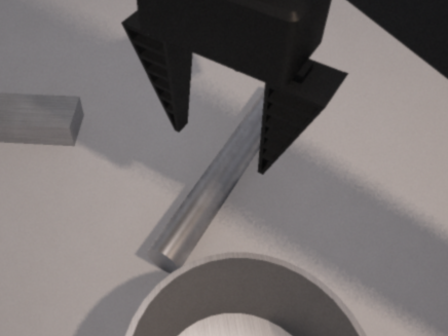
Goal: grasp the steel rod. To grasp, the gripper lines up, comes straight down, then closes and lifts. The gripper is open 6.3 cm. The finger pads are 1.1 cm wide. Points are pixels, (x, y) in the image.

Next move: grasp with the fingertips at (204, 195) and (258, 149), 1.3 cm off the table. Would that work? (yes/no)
no
